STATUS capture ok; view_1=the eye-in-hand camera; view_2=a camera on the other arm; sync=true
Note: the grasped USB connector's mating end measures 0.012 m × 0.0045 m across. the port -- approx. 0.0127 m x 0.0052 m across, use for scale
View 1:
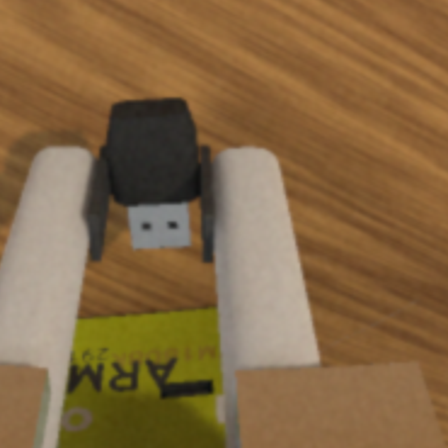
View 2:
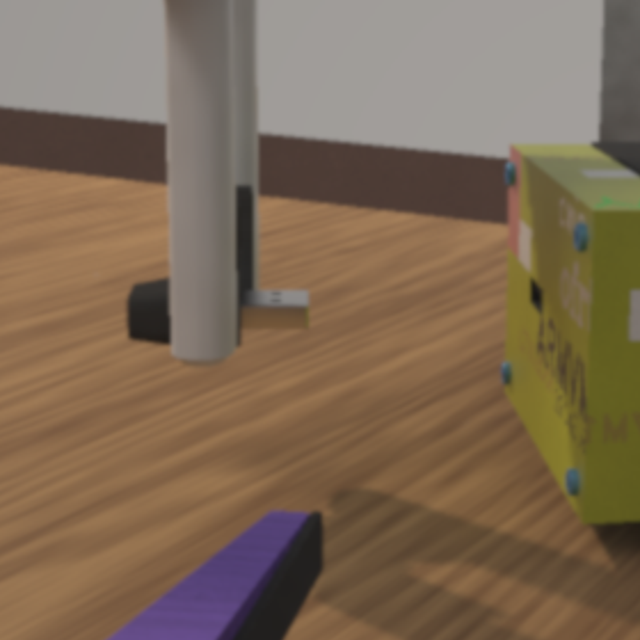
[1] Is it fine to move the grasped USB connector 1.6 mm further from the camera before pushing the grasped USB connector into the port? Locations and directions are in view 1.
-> No. That move goes the wrong way. Swing the grasped USB connector's tail end 3° to the left, pivoting on its leading end. Move the grasped USB connector 1.6 mm nearer to the camera. Then slide it straight in.

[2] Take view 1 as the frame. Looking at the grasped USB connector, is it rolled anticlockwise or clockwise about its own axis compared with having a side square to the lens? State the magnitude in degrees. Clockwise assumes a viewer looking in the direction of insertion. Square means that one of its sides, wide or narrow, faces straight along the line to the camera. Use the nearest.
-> clockwise, 5°
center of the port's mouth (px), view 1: (186, 389)
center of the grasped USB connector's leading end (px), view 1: (162, 242)
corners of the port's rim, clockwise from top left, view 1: (160, 383), (213, 378), (214, 394), (160, 399)
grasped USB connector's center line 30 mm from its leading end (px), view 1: (148, 111)
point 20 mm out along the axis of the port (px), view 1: (176, 327)
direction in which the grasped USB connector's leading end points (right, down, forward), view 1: [0.07, 0.92, 0.38]
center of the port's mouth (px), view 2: (536, 295)
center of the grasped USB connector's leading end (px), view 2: (308, 308)
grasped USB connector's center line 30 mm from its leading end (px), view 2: (136, 310)
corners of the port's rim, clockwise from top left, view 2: (530, 275), (542, 290), (542, 317), (529, 301)
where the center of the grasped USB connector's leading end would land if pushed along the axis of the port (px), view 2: (535, 303)
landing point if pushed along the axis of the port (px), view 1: (186, 384)

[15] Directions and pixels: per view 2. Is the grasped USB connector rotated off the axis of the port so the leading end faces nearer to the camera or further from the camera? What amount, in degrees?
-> nearer, 3°

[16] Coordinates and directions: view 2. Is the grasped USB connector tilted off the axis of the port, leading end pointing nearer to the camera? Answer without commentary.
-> yes

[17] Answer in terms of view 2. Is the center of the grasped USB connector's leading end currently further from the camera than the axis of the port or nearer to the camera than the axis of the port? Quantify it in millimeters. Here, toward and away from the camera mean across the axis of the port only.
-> further, 0.3 mm
